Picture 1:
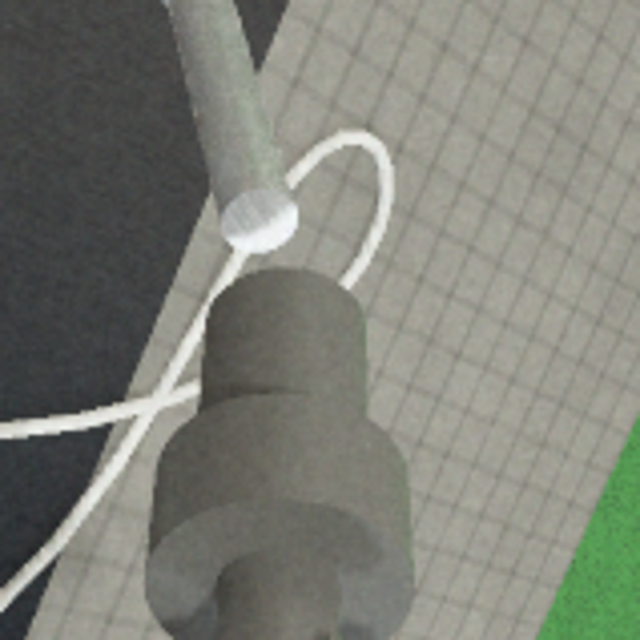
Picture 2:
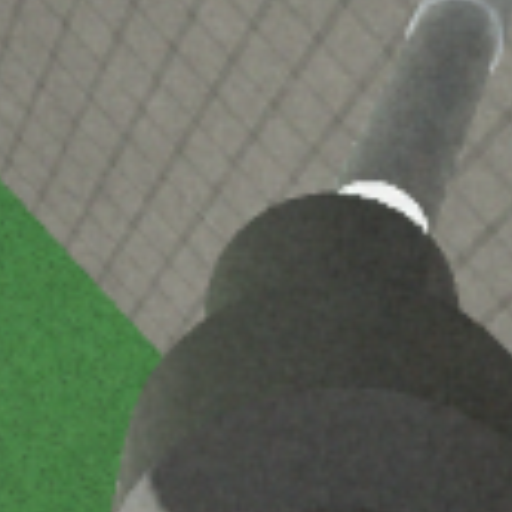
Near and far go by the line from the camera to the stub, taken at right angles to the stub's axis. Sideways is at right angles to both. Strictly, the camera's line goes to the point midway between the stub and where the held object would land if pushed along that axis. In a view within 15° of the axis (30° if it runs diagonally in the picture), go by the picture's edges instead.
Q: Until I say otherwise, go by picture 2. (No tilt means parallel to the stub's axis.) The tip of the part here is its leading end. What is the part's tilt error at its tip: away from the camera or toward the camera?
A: The tip is off by 4° away from the camera.

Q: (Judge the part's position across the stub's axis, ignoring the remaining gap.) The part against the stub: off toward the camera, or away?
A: toward the camera

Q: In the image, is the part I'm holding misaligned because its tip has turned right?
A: No

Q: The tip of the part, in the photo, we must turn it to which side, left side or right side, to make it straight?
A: right

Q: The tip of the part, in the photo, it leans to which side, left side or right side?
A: left
